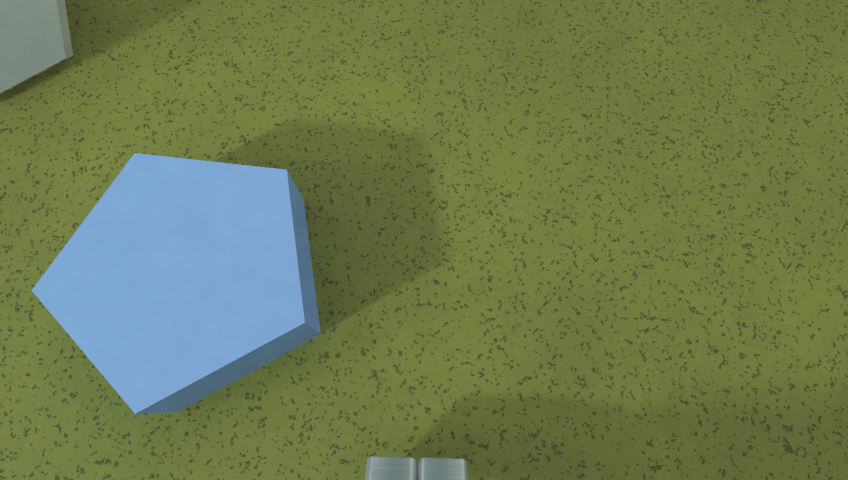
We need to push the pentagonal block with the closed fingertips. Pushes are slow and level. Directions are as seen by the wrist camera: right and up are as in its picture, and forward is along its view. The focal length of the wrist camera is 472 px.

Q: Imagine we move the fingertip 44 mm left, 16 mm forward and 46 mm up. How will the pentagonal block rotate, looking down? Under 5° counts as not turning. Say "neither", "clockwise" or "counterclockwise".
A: counterclockwise

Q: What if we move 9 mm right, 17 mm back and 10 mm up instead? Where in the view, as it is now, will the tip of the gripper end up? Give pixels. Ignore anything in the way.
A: [462, 462]
